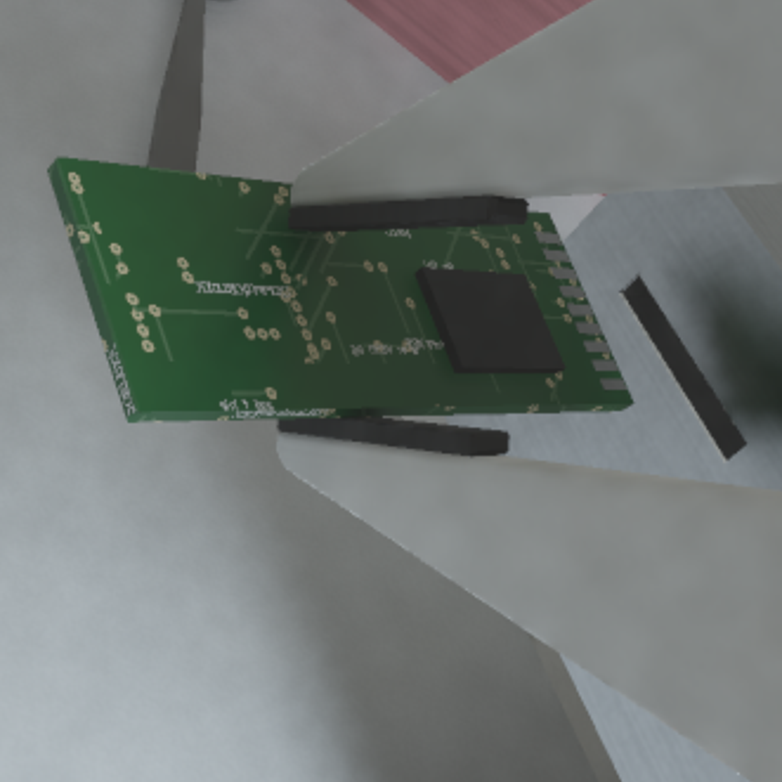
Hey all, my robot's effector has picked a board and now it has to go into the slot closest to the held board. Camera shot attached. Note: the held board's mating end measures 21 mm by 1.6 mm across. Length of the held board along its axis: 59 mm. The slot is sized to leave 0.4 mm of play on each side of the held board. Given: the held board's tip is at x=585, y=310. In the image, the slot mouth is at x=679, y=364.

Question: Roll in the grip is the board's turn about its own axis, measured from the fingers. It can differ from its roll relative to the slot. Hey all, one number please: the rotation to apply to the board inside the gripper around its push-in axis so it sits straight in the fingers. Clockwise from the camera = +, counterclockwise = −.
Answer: 32°
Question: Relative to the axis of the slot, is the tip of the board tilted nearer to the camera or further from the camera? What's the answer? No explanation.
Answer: Further
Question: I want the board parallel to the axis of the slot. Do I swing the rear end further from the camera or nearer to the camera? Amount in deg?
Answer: Further, 9 deg
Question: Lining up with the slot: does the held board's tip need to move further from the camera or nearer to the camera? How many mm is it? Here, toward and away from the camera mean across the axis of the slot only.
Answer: Nearer, 5.5 mm
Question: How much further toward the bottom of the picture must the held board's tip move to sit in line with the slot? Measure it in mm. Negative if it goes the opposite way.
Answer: 2.9
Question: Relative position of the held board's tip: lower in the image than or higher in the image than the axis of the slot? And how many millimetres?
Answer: Higher, 2.9 mm
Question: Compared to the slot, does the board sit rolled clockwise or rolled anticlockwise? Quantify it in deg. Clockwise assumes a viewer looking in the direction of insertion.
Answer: Clockwise, 12 deg
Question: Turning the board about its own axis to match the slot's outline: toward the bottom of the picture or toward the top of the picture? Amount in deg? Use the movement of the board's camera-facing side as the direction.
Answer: Up, 12 deg
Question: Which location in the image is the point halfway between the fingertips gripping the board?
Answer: x=298, y=321
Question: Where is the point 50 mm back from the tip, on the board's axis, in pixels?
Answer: x=182, y=290
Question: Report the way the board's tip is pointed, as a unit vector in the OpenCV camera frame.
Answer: [0.82, -0.06, 0.58]
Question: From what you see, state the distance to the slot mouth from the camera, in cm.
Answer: 14.2 cm
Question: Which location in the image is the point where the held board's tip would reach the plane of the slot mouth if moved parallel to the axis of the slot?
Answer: x=644, y=324
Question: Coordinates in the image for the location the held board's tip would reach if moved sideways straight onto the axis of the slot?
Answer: x=620, y=351
